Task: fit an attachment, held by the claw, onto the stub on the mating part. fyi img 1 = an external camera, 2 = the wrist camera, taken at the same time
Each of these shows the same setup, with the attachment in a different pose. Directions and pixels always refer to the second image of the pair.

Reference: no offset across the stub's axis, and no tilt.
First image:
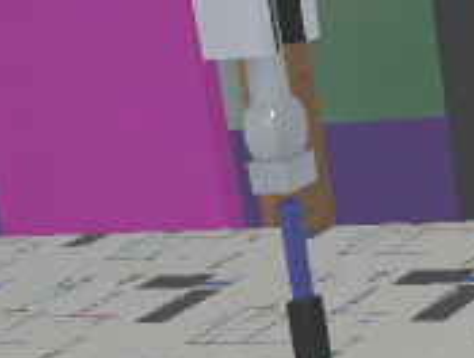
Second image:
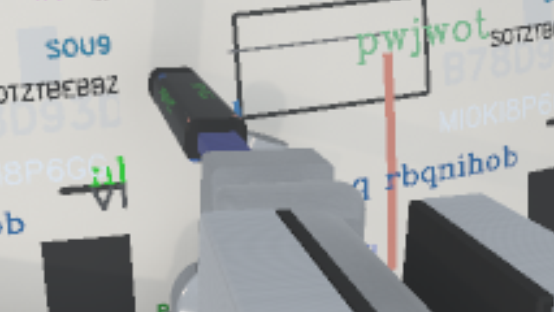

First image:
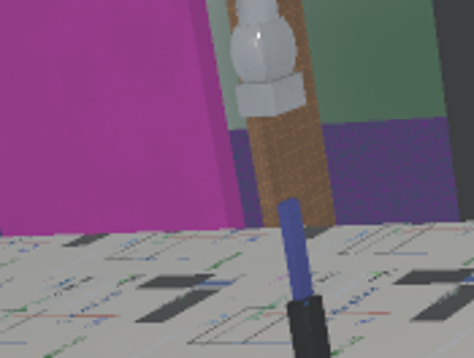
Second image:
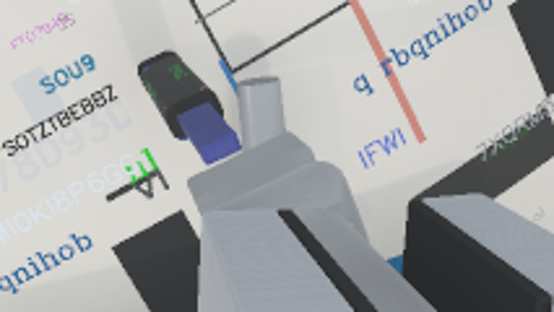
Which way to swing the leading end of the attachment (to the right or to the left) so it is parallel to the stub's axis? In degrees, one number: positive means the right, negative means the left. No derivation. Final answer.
0
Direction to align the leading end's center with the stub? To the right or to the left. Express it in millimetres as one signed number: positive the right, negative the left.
0
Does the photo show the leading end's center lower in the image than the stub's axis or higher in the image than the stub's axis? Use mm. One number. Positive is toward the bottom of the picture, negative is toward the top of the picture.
0
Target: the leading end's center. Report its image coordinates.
[255, 194]
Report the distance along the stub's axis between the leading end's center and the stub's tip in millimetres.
30 mm
